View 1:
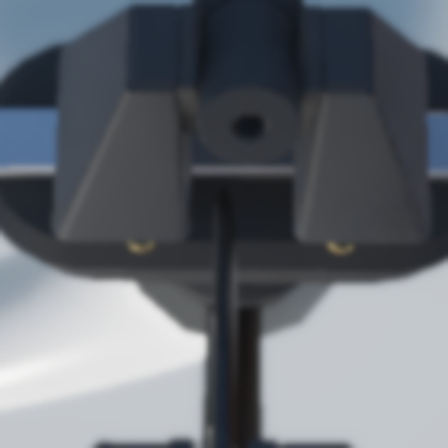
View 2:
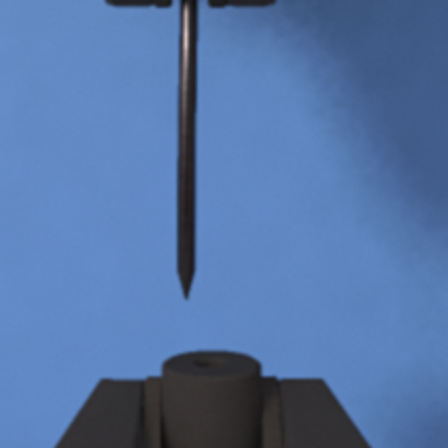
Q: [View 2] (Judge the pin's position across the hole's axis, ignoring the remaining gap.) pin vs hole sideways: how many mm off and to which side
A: 2.9 mm, left

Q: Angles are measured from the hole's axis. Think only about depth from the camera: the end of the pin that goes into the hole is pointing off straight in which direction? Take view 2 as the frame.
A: Toward the camera

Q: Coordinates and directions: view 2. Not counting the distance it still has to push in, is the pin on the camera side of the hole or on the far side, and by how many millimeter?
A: On the camera side, 1.8 mm.

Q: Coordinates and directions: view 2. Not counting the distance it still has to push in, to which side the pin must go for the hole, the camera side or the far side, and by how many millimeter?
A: To the far side, 1.8 mm.

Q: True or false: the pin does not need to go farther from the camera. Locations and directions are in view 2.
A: False
